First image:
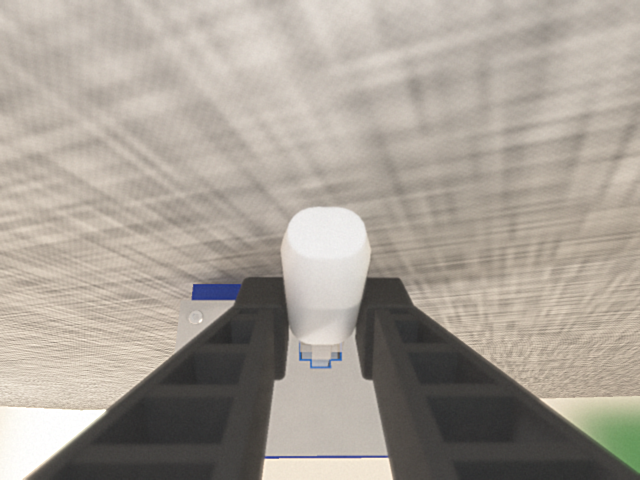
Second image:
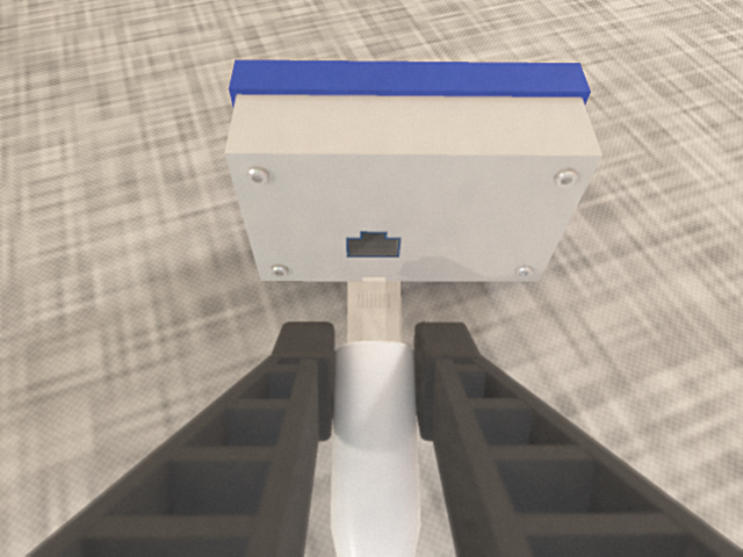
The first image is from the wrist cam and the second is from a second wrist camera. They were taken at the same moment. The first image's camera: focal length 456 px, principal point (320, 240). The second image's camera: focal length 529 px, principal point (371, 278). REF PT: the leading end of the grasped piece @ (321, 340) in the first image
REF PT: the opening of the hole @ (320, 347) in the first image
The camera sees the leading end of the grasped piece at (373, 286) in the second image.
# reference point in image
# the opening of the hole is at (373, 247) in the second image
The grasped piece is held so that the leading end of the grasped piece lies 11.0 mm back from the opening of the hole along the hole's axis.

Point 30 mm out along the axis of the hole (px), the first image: (322, 325)
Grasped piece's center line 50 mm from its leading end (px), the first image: (326, 247)
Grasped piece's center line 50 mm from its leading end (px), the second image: (375, 529)
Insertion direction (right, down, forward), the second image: [-0.01, -0.83, 0.55]
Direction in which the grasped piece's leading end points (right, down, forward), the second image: [-0.01, -0.91, 0.41]
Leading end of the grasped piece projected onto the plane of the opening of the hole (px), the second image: (373, 247)
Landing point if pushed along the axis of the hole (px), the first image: (320, 347)

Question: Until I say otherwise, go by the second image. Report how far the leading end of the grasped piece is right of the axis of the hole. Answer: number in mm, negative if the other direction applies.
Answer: 0

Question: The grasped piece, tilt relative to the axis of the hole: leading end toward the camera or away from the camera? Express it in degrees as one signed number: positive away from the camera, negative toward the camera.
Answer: -9.5

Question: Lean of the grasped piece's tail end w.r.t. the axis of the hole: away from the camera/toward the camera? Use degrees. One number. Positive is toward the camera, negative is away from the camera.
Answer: -9.5

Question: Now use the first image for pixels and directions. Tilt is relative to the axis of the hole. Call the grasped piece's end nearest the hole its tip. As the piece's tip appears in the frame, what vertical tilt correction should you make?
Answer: Tip tilted up
